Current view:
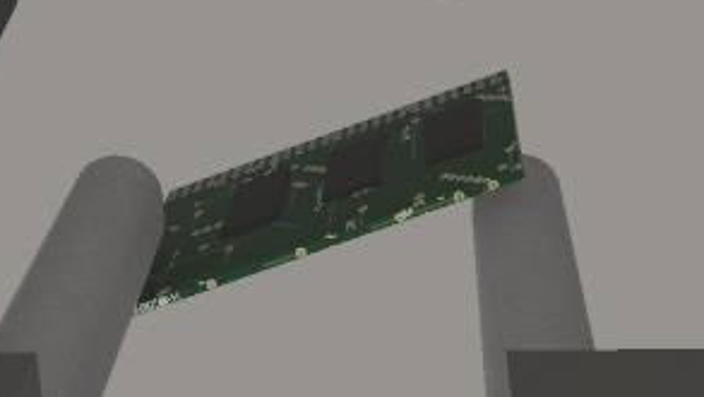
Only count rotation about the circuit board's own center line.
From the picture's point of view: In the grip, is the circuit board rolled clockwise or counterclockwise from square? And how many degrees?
21° counterclockwise

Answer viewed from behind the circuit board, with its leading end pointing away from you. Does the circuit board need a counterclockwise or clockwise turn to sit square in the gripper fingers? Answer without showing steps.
clockwise
